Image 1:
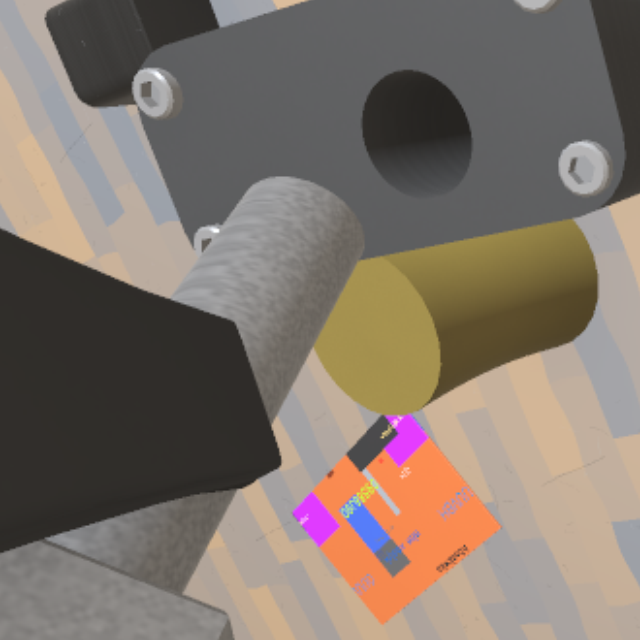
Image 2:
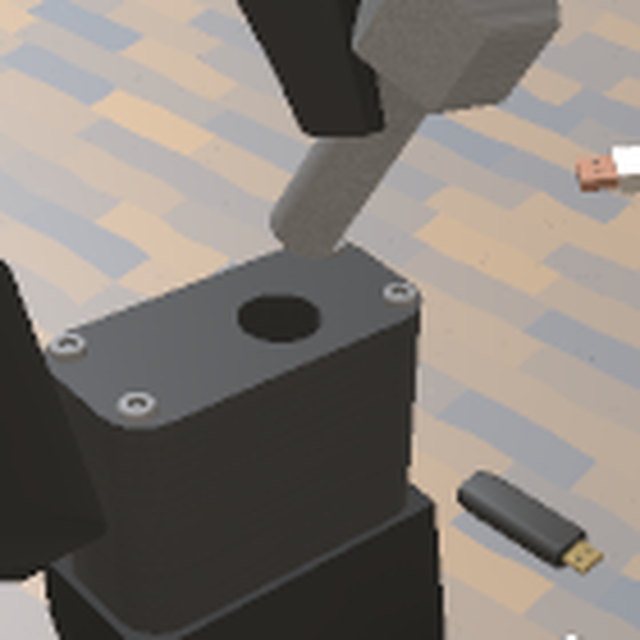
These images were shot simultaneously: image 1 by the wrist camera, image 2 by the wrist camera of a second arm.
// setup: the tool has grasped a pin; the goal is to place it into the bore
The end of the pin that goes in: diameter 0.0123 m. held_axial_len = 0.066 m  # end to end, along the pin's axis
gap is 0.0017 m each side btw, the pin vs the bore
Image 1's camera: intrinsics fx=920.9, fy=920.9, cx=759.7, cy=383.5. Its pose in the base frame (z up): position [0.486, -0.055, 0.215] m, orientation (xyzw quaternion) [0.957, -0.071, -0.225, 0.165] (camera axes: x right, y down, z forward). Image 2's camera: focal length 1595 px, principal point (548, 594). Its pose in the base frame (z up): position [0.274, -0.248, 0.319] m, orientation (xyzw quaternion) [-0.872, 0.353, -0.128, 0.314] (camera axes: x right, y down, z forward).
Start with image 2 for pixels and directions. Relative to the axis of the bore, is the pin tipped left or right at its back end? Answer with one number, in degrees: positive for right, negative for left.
22
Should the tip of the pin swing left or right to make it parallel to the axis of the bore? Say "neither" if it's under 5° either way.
right
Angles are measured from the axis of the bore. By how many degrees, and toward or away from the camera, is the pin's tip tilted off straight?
19 degrees, away from the camera.
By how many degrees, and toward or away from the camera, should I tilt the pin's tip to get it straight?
19 degrees, toward the camera.
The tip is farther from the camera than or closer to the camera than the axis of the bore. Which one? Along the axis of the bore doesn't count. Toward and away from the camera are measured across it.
closer
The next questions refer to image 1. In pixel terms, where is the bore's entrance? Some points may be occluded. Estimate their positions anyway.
(416, 135)
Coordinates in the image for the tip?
(304, 226)
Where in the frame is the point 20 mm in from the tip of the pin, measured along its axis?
(222, 358)
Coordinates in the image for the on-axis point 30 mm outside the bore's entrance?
(228, 164)
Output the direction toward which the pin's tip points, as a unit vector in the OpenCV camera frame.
[0.02, -0.72, 0.70]
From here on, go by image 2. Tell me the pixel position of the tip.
(303, 229)
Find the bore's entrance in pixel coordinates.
(279, 317)
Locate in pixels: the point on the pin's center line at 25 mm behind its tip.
(363, 137)
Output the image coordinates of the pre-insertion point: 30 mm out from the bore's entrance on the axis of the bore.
(279, 172)
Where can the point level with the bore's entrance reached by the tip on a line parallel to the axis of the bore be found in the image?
(302, 337)
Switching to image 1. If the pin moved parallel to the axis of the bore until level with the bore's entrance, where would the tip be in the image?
(430, 194)
